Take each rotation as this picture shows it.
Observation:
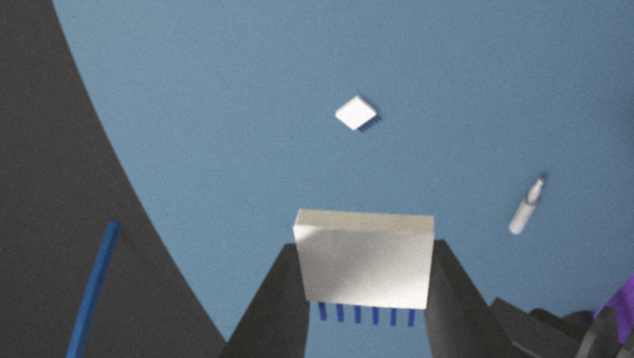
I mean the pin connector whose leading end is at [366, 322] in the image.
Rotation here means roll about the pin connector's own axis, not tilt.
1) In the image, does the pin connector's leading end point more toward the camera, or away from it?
away
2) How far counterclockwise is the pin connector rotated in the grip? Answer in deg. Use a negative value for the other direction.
-7
